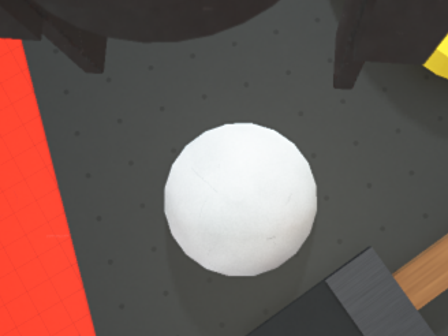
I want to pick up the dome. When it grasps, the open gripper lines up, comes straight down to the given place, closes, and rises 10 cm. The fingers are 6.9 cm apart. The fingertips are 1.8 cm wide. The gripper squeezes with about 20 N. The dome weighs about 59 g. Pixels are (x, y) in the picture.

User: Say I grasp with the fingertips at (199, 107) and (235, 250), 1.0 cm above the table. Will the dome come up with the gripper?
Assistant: No
